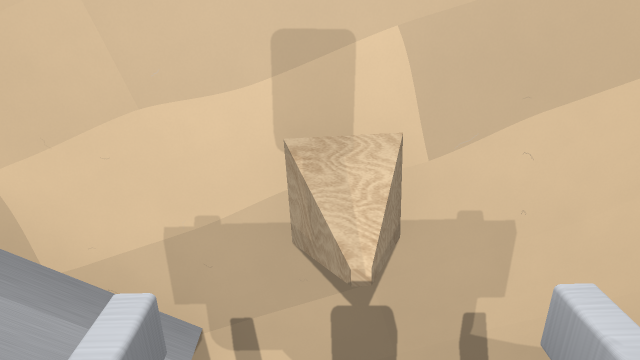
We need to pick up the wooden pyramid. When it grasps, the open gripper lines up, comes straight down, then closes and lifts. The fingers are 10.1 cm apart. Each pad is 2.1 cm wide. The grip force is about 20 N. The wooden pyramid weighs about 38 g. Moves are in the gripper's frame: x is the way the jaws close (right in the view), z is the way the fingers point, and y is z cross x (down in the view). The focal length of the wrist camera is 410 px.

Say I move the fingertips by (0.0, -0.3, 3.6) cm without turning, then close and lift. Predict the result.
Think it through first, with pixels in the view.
Open fingertips: (196, 242) and (492, 236)
Their height above the table: 4.4 cm
Way in: clear.
The fingers overlap it by 2.1 cm from their tips.
Width at the pads: 1.9 cm
Once gripped, the pads press on it about 20° from head-on.
Weight: about 38 g
Center of mass: (348, 208), 0.0 cm horizontally from the middle of where it's gripped
The pads can hold that.
Answer: It's held firmly, and lifts cleanly.

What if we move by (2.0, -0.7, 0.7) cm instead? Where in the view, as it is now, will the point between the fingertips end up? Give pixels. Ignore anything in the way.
(424, 279)

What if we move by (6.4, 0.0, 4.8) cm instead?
(515, 228)

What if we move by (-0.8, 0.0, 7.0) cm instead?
(319, 205)

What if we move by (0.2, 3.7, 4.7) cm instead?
(347, 312)

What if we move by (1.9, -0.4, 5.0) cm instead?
(391, 217)

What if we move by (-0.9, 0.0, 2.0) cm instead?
(319, 275)

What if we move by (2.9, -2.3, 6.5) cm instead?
(414, 156)
